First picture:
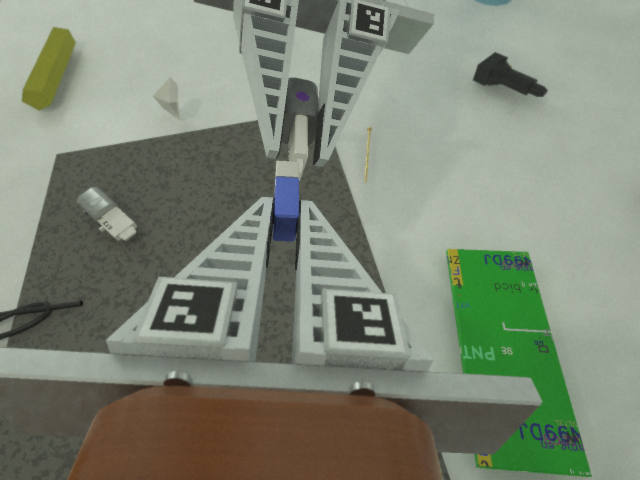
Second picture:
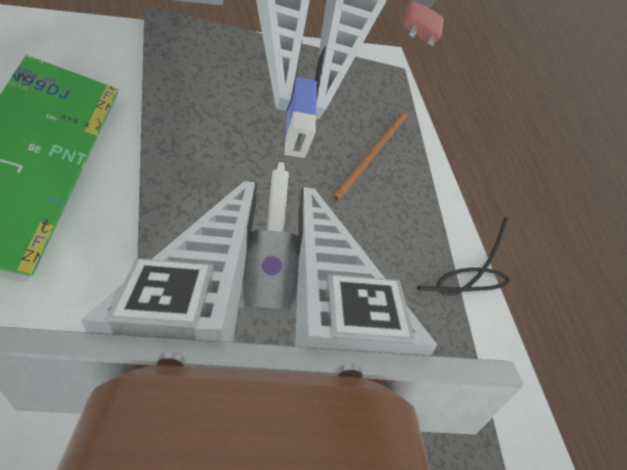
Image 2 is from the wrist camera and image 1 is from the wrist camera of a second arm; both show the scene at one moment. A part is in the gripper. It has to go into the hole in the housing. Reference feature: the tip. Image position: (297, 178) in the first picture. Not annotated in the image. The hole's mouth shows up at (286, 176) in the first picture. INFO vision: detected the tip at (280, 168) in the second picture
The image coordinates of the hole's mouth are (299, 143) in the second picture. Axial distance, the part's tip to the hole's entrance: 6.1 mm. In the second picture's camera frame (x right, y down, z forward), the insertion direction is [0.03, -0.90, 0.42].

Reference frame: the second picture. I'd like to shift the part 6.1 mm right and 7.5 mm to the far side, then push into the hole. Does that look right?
No. That move goes the wrong way. Turn the part 7° clockwise, as seen from its tail end. Shift the part 6.1 mm right and 7.5 mm to the near side. Then guide it straight in.
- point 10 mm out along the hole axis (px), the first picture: (286, 156)
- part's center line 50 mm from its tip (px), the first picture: (298, 100)
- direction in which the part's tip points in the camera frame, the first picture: [0.01, 0.83, -0.57]
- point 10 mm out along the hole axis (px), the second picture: (298, 166)
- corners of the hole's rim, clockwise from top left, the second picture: (298, 133), (306, 134), (299, 152), (292, 151)
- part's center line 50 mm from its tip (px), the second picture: (268, 302)
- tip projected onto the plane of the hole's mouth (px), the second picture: (281, 154)
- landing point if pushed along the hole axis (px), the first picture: (297, 190)
